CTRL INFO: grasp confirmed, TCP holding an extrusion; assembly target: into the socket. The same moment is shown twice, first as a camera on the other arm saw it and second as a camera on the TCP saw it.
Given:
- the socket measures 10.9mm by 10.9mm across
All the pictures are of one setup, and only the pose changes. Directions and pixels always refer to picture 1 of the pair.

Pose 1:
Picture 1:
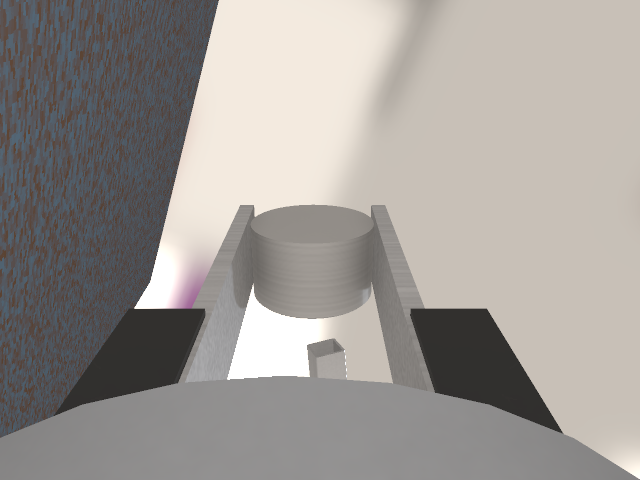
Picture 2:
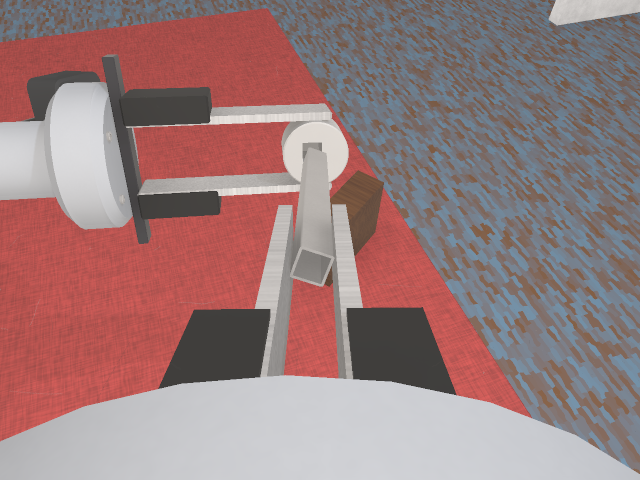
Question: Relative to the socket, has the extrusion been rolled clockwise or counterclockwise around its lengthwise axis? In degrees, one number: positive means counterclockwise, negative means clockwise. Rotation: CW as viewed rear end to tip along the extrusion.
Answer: -20

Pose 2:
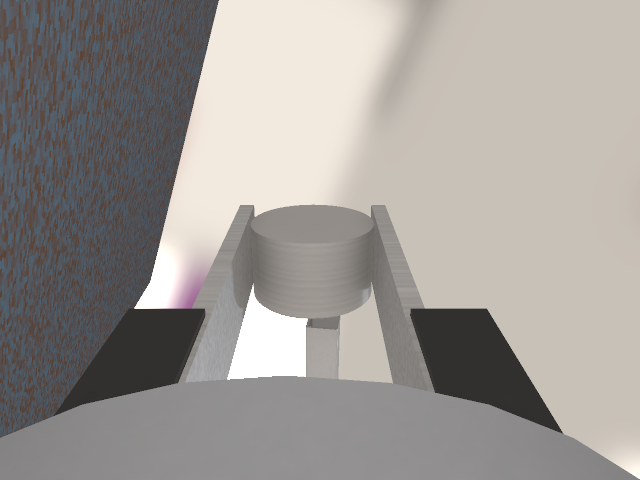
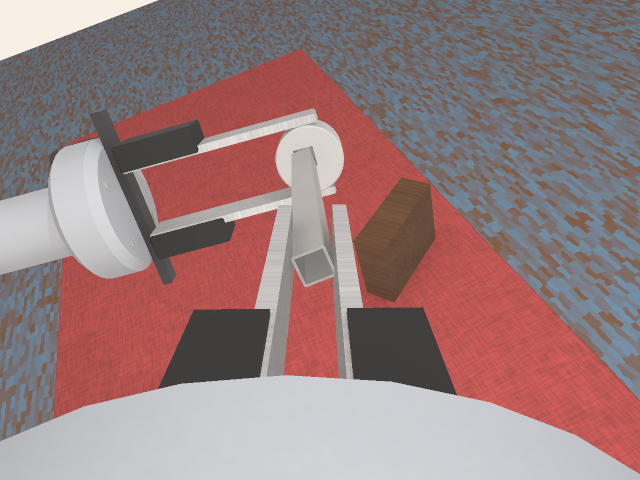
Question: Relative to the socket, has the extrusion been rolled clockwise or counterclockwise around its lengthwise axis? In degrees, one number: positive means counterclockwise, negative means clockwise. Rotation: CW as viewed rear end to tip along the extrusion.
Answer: 7

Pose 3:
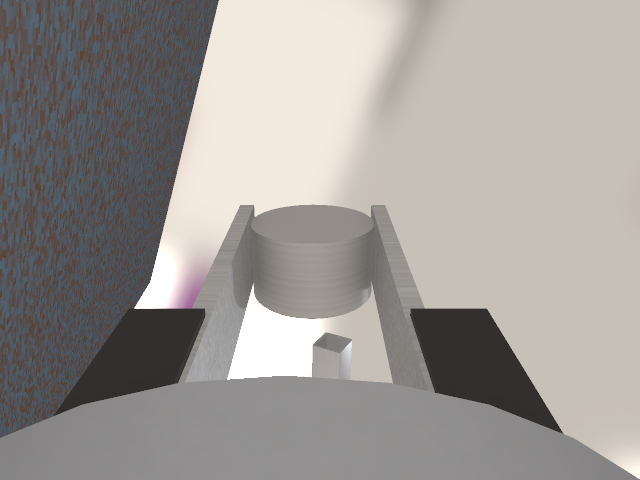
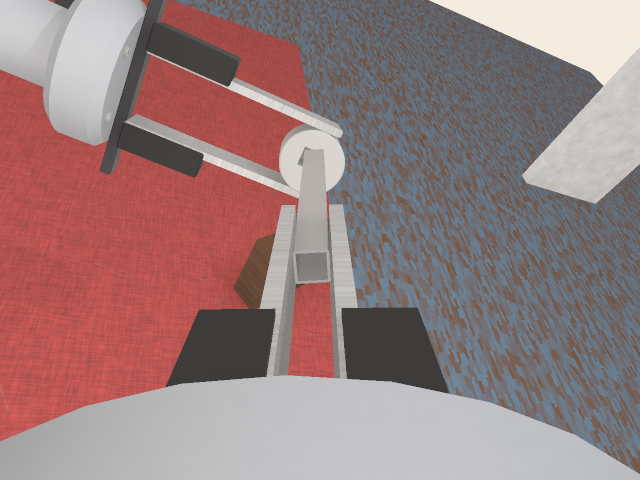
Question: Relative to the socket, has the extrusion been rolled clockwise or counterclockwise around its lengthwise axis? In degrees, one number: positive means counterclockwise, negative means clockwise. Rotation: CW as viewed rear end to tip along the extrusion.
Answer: 28

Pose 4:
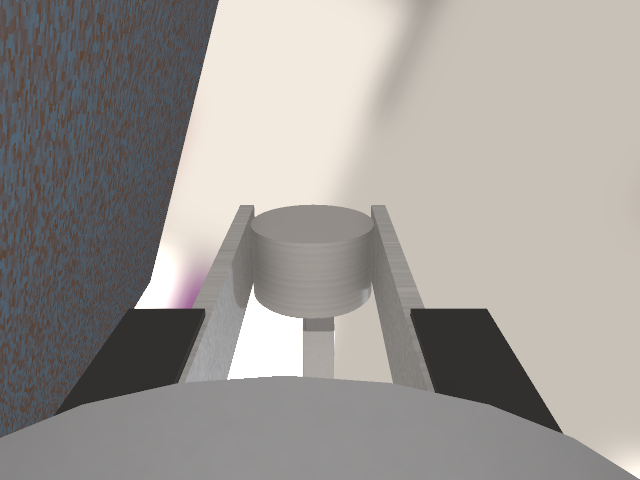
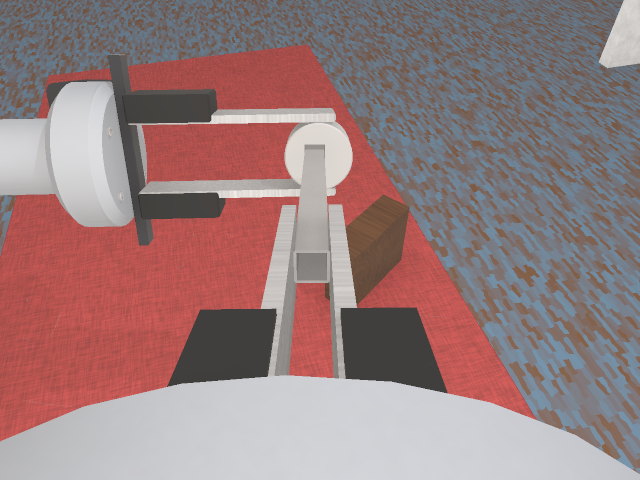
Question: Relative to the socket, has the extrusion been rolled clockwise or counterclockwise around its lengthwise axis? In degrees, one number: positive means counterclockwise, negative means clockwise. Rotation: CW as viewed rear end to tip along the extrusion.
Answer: 0

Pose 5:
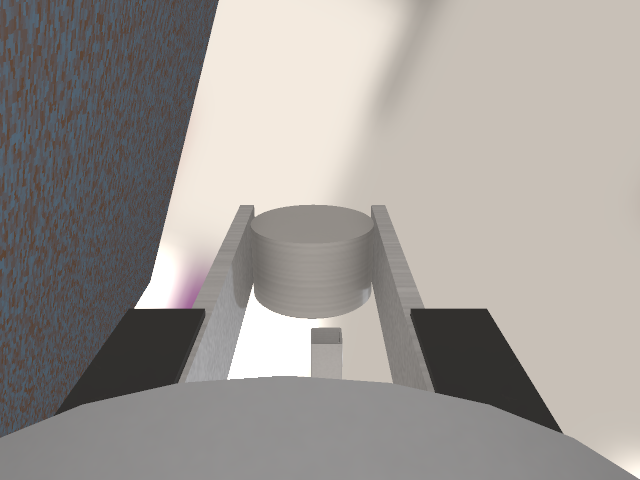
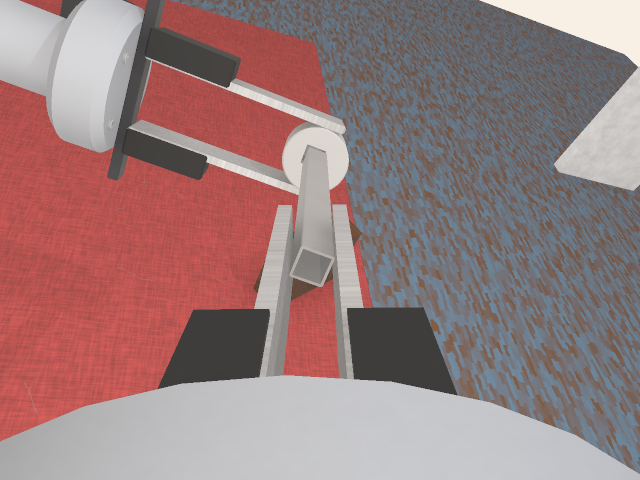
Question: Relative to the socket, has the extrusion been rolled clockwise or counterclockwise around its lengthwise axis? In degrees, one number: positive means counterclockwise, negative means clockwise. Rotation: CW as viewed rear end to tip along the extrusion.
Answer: 0
